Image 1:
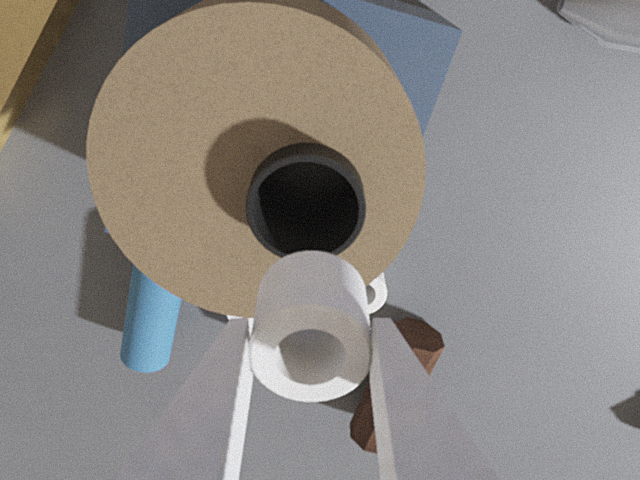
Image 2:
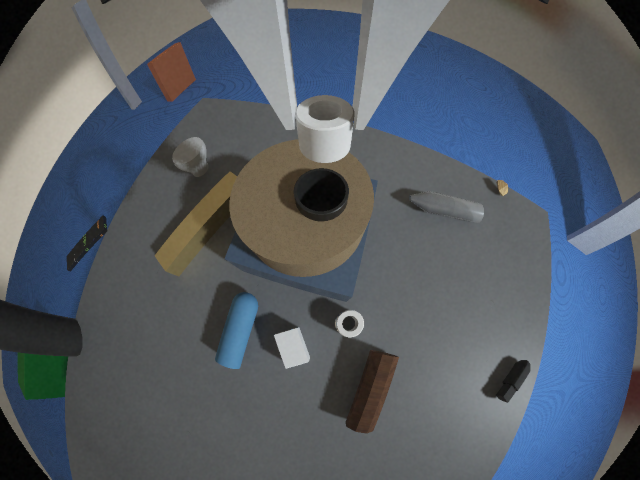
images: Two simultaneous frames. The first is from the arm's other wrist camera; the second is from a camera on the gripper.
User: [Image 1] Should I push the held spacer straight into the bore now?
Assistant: Yes. It's lined up and straight, so guide it straight in.
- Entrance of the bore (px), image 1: [305, 211]
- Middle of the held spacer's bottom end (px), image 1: [311, 297]
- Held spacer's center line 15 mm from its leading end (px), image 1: [310, 348]
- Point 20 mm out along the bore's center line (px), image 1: [304, 252]
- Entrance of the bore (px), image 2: [321, 189]
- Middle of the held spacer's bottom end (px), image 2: [324, 143]
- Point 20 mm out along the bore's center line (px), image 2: [320, 166]
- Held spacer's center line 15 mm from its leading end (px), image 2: [324, 115]
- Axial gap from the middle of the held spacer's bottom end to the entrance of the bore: 36.5 mm
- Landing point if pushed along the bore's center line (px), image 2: [324, 190]
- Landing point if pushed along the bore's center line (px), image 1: [313, 214]
